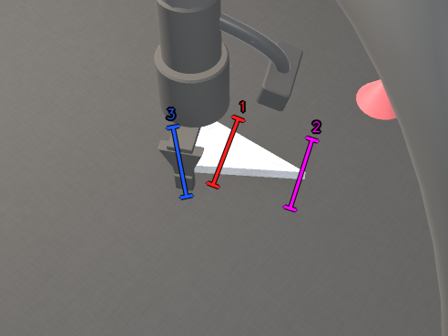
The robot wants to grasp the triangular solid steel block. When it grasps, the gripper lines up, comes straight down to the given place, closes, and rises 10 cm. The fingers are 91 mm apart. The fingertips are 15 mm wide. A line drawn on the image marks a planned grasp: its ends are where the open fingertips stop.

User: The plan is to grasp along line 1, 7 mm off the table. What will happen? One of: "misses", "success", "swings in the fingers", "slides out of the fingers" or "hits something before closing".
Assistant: success
